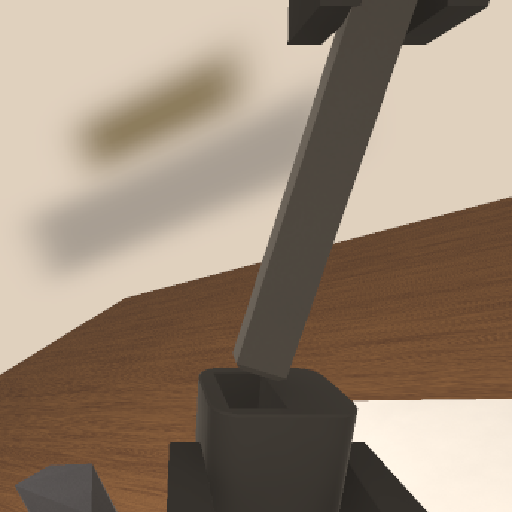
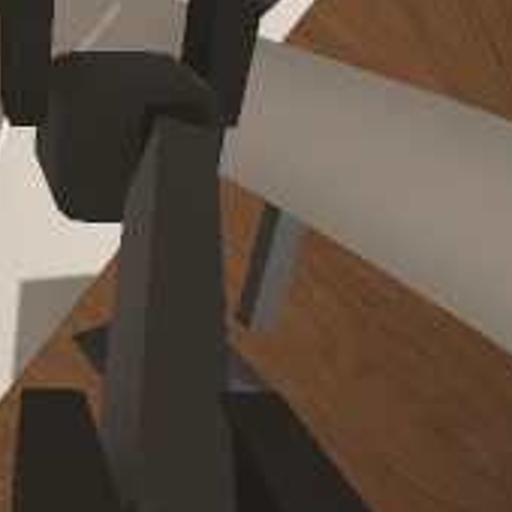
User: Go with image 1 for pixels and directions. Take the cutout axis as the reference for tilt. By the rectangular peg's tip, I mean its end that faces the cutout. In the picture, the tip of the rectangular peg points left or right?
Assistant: left
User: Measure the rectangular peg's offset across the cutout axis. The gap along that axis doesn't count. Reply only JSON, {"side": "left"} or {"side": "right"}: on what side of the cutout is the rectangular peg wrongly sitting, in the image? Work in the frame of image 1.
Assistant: {"side": "right"}
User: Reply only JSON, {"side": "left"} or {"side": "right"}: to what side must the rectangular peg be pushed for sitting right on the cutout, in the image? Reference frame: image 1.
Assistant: {"side": "left"}
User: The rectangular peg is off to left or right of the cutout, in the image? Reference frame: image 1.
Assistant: Right
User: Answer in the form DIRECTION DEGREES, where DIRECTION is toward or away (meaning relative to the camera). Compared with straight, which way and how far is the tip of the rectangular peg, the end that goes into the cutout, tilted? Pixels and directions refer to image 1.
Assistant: toward 13
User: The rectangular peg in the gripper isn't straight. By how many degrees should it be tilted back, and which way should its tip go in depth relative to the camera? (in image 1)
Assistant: 13°, tip away from the camera
